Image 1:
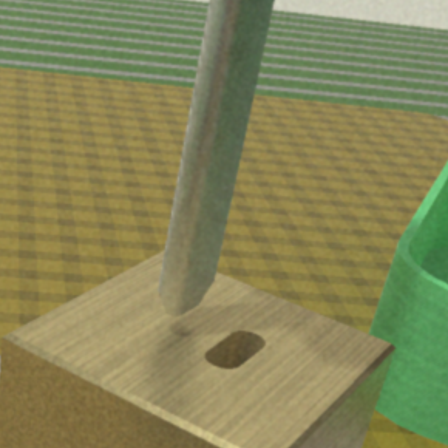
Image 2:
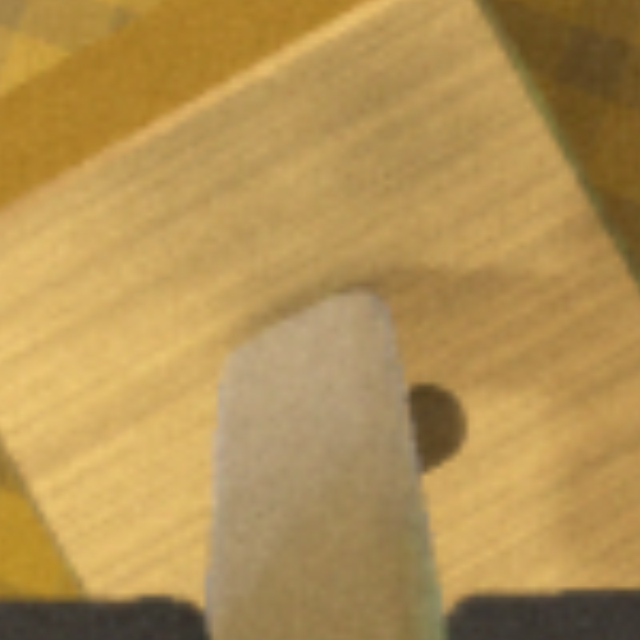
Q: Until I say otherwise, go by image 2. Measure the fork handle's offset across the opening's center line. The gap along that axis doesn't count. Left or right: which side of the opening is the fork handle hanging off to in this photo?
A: left
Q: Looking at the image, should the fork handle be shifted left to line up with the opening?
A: No
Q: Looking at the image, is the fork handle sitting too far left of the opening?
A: Yes
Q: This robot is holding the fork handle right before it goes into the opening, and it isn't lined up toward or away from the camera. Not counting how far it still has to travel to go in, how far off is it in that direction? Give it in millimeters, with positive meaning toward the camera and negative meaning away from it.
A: +9 mm
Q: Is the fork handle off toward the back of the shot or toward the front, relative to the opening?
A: Toward the front
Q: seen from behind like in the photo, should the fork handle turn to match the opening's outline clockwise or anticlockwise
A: anticlockwise
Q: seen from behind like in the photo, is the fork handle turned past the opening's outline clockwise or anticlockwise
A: clockwise
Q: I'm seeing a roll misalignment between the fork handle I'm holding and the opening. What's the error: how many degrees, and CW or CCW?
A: 3° CW
